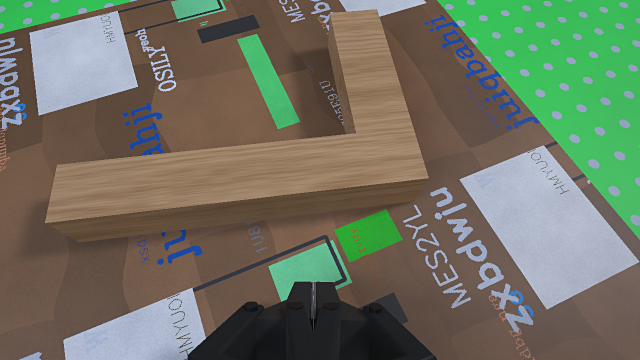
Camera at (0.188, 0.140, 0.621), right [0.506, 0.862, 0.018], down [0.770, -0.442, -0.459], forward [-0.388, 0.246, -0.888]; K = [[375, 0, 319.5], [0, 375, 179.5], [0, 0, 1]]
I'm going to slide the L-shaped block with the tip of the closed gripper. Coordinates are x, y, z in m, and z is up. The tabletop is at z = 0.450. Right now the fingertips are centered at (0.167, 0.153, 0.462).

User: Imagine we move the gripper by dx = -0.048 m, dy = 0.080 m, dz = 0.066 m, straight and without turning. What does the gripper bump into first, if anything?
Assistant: Nothing
